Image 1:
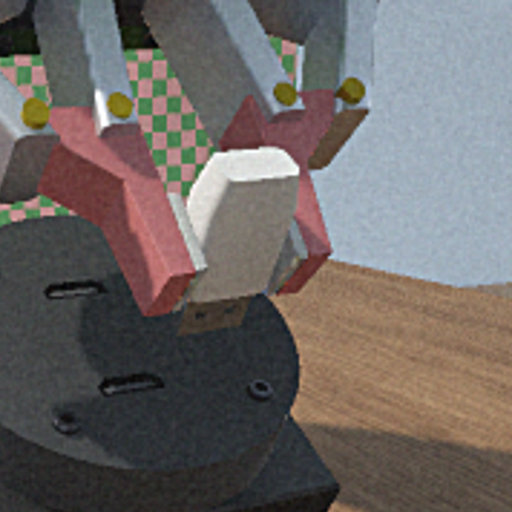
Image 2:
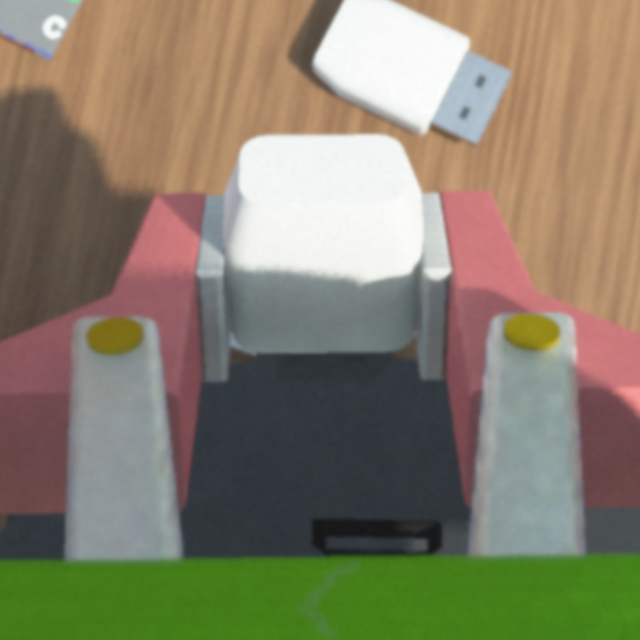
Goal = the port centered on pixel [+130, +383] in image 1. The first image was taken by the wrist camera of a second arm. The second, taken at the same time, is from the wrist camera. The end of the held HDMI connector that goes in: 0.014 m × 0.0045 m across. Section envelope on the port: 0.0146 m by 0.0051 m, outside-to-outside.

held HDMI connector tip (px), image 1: (203, 324)
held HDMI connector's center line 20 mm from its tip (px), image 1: (235, 226)
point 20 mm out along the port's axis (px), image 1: (152, 301)
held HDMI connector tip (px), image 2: (323, 364)
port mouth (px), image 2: (376, 540)
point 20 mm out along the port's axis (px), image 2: (381, 449)
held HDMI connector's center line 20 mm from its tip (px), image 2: (323, 246)
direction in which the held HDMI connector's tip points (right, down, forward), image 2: [0.00, 0.66, 0.75]
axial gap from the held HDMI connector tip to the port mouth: 21.3 mm
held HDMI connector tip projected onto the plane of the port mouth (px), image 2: (324, 465)
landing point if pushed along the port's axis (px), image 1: (174, 409)
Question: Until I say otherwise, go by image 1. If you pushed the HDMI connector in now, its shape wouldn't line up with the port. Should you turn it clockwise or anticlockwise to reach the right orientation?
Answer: Turn it clockwise.
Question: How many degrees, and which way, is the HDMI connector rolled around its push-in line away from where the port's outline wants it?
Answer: 2° counterclockwise.
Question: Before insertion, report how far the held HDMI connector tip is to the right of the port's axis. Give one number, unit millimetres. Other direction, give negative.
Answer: 10.4
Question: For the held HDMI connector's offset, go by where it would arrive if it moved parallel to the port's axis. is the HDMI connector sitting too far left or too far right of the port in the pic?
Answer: too far right
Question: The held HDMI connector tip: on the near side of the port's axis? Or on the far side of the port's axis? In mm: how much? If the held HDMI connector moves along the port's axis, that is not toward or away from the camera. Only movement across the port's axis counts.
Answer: 3.8 mm to the near side
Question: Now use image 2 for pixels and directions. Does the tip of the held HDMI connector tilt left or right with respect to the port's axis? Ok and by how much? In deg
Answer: 0°
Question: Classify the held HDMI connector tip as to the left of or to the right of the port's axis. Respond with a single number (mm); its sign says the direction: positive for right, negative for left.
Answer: -6.1
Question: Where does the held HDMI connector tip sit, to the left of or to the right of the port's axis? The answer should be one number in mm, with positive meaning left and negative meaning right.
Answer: 6.1
